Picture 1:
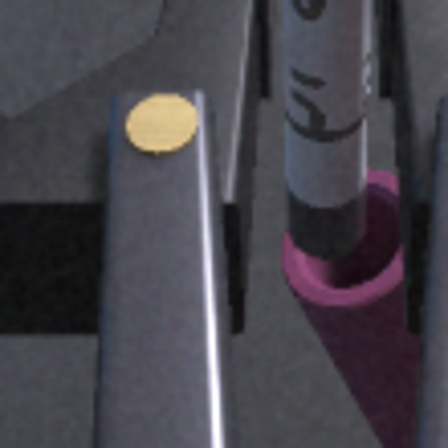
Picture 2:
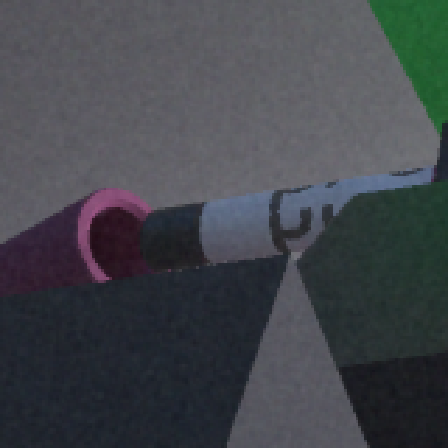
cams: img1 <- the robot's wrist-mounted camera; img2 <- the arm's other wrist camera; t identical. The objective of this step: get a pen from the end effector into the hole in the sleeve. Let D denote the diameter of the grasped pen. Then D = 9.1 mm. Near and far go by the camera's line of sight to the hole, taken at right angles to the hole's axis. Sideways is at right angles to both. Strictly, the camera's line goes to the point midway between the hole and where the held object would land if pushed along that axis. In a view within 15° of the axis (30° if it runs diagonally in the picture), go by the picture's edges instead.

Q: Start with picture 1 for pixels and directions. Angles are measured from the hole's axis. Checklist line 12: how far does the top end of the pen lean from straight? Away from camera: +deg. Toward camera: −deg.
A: -9°
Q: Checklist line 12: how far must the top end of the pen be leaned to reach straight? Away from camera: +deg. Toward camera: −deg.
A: 9°
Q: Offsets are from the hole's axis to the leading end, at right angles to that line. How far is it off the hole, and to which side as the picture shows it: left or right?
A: 2.3 mm to the left
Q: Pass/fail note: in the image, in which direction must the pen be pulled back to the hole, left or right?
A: Right
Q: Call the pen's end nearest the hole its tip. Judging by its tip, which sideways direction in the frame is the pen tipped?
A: Left
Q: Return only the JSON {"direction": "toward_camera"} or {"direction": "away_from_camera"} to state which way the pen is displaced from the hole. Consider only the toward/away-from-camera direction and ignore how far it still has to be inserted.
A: {"direction": "toward_camera"}
